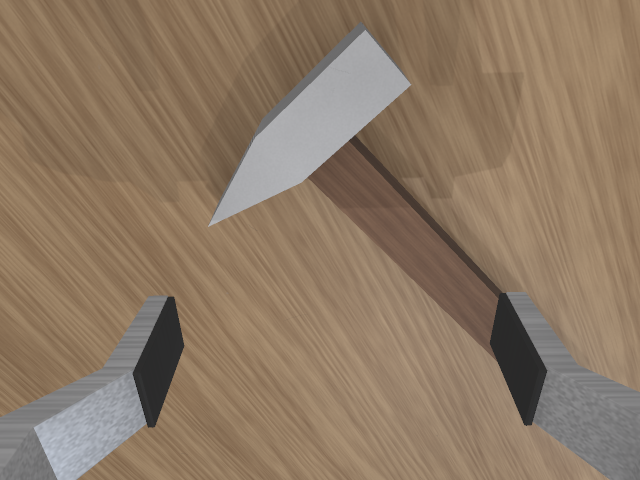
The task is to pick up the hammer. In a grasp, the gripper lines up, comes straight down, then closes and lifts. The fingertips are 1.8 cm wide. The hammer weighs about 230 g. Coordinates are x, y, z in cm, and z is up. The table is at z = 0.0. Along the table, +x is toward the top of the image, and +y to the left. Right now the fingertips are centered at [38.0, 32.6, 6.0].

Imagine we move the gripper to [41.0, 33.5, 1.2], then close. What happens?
It's held firmly, and lifts cleanly.

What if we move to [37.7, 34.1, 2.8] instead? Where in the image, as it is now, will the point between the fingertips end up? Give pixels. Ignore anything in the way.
[291, 266]

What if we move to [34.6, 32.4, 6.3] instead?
[342, 413]
